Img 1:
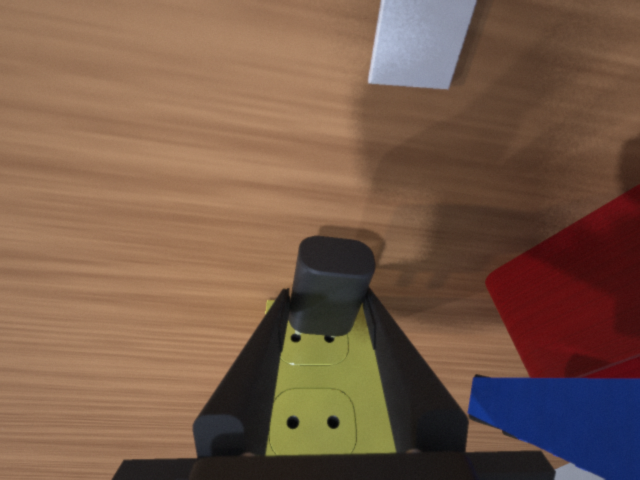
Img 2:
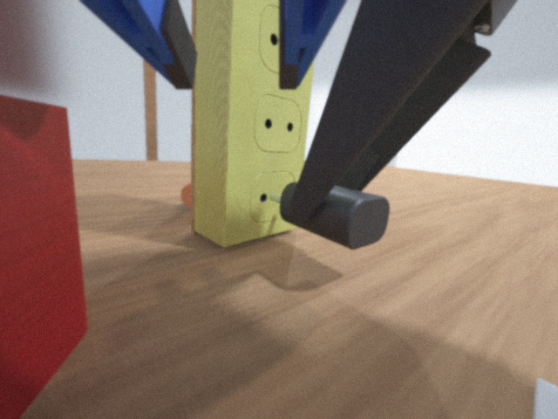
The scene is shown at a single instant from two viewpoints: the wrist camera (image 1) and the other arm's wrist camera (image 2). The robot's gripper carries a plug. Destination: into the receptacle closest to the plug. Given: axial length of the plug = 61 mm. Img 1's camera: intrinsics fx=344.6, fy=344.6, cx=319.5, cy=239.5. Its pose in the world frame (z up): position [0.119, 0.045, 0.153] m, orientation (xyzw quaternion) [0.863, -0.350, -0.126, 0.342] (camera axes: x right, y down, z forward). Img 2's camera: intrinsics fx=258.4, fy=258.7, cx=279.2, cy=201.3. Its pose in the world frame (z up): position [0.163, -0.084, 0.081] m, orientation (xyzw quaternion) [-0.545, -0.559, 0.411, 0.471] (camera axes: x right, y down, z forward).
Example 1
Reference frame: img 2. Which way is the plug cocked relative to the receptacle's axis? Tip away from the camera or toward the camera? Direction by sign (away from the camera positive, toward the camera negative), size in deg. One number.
+6
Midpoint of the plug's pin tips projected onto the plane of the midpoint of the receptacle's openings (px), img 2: [272, 192]
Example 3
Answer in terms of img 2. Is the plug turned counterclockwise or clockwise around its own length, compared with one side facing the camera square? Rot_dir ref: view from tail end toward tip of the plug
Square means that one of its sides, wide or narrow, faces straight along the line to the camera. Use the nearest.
Counterclockwise
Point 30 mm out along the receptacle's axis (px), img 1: [314, 305]
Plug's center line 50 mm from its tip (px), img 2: [350, 216]
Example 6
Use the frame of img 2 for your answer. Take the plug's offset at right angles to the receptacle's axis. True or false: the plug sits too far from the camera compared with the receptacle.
False
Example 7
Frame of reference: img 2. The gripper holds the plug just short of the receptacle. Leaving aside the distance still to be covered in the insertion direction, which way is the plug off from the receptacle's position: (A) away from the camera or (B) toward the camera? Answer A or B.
B
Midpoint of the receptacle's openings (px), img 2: [274, 196]
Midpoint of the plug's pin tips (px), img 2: [283, 195]
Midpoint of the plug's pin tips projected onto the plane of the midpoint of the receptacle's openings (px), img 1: [315, 342]
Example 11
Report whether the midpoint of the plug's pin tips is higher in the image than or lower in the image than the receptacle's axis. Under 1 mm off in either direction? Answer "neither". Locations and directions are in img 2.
Higher
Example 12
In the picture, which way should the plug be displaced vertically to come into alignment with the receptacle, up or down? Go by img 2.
Down
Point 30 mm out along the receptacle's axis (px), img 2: [310, 206]
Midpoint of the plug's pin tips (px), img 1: [316, 333]
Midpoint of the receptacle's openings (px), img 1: [312, 337]
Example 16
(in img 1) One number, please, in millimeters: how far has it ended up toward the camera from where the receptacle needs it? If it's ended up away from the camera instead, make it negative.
+2.5 mm
